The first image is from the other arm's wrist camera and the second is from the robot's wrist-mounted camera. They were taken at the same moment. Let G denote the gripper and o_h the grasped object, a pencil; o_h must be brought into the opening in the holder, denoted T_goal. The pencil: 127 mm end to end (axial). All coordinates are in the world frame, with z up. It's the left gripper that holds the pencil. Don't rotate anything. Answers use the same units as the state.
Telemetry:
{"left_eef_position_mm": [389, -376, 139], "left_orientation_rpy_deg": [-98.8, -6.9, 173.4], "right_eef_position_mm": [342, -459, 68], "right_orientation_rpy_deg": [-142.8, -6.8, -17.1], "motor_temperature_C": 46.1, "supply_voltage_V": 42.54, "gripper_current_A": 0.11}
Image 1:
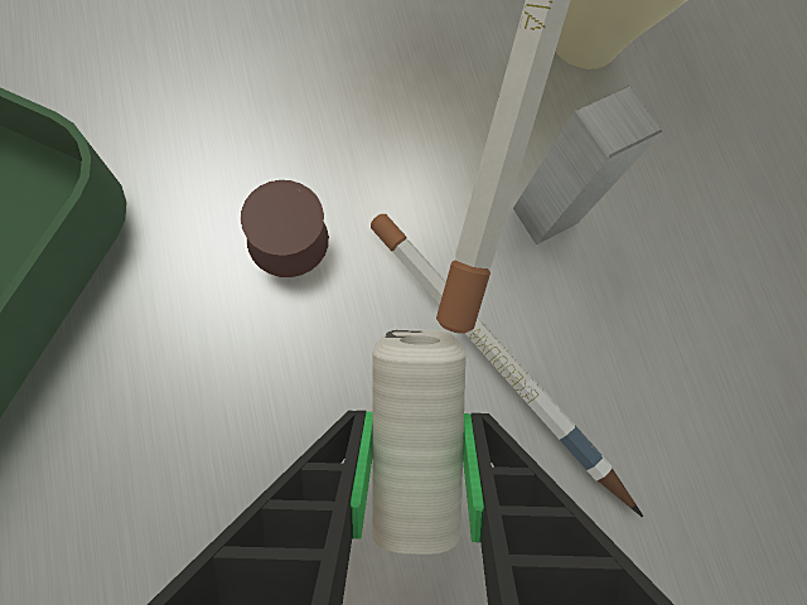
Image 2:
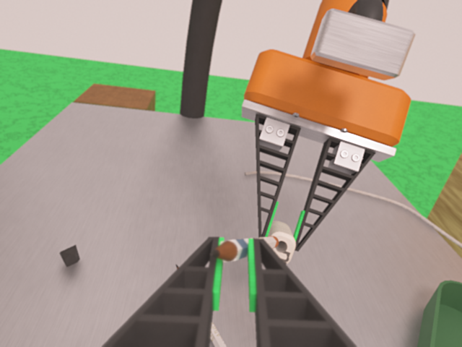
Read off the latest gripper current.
0.11 A

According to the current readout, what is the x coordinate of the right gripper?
342
